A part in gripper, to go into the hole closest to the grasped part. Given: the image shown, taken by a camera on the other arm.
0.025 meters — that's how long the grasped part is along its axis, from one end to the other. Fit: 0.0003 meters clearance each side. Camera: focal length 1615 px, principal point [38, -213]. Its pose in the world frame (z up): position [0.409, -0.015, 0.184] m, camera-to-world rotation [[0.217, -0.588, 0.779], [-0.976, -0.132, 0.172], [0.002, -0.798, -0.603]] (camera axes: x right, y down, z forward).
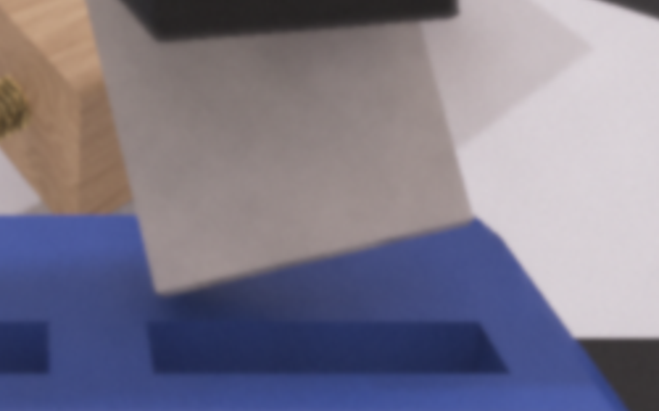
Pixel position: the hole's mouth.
[321, 346]
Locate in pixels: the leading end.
[313, 255]
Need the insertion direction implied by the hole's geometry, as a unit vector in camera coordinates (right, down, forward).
[0.00, 0.99, 0.12]
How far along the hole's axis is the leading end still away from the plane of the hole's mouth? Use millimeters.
2.5 mm
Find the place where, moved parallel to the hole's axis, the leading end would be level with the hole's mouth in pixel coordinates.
[312, 305]
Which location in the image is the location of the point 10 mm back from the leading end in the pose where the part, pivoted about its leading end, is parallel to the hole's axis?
[317, 50]
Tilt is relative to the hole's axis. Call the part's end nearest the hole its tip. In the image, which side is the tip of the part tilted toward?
Right
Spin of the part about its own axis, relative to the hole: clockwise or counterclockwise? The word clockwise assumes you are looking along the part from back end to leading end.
Clockwise
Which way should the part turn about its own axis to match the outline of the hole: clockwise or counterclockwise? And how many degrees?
Counterclockwise, 4°
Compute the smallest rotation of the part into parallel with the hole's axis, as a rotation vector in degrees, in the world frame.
[15, -13, -7]
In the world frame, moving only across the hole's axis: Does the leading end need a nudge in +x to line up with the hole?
No
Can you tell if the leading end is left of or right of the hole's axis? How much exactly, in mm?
Left, 0.5 mm
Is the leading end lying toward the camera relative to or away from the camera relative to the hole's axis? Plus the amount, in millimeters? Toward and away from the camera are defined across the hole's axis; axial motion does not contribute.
Away, 4.3 mm
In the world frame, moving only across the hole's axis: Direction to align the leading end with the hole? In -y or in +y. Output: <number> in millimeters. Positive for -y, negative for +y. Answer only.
0.5
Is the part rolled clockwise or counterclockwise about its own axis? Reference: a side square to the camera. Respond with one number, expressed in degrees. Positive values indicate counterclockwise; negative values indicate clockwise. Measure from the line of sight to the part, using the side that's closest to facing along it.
1
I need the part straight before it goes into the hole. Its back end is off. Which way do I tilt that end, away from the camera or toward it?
Toward the camera.
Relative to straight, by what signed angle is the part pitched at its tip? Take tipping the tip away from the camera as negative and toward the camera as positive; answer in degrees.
+14°
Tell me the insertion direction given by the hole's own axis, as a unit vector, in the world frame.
[-0.49, -0.11, -0.86]
